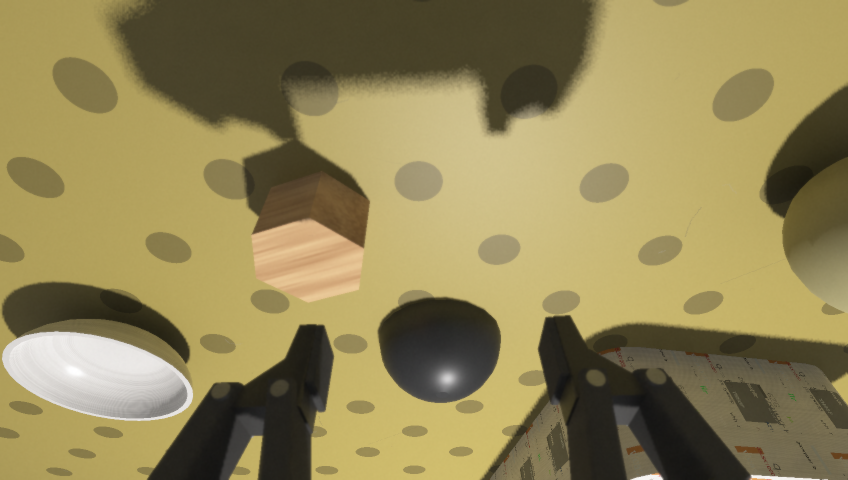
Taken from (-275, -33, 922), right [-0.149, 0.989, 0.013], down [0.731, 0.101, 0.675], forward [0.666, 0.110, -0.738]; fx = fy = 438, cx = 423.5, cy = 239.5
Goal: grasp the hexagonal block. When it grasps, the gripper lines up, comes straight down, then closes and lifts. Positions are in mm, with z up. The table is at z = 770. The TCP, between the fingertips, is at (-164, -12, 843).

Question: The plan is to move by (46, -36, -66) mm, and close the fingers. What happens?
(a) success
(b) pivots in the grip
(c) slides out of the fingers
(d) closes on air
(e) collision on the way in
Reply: c

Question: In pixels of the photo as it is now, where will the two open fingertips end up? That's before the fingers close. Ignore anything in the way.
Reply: (273, 274) and (408, 269)

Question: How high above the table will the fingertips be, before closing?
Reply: 7 mm
